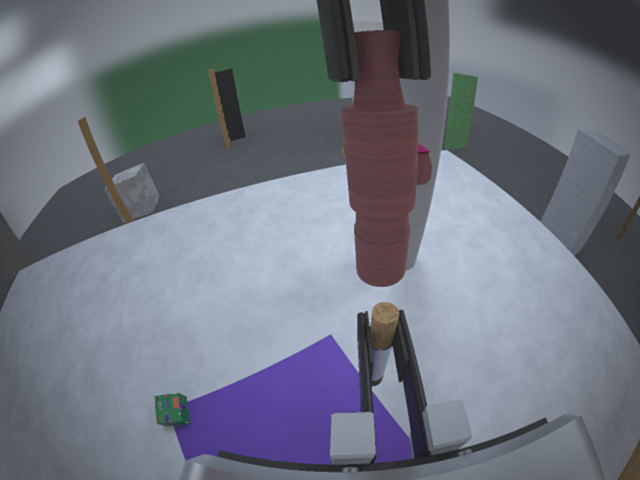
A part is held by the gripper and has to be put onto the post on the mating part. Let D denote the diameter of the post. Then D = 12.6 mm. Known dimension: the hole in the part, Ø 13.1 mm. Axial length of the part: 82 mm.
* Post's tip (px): (385, 312)
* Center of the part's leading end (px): (380, 269)
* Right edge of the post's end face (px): (399, 313)
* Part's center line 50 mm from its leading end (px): (381, 145)
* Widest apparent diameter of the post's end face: 27 px
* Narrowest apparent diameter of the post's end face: 21 px
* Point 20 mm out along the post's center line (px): (390, 281)
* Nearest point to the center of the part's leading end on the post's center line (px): (391, 275)
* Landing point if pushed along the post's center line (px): (376, 305)
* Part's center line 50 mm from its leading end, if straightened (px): (388, 142)
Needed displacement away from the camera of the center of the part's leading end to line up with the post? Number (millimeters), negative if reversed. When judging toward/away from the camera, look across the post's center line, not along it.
-3
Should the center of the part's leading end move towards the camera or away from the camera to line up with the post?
Towards
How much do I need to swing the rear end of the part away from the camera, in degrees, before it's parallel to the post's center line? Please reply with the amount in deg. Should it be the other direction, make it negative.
3
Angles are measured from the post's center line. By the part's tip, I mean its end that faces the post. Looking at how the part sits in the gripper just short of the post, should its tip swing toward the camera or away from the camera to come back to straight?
Its tip should swing 3° toward the camera.
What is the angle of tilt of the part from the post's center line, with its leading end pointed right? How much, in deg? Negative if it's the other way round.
2
